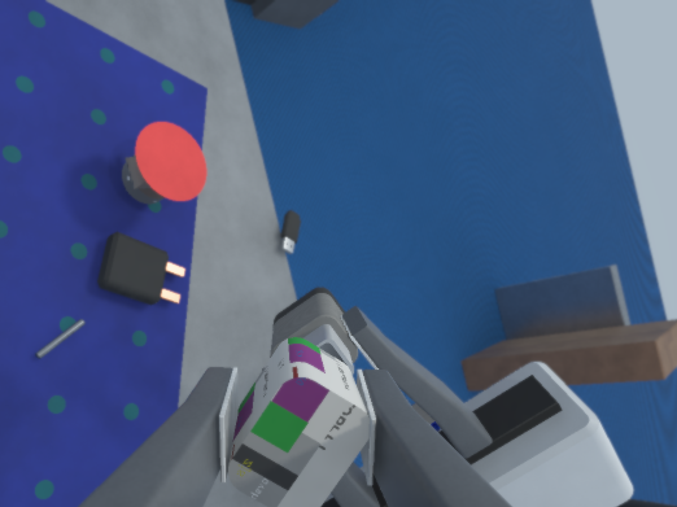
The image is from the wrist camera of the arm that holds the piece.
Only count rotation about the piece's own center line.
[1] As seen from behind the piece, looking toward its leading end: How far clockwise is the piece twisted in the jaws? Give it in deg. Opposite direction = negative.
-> 32
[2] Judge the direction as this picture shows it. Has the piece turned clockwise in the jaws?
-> Yes
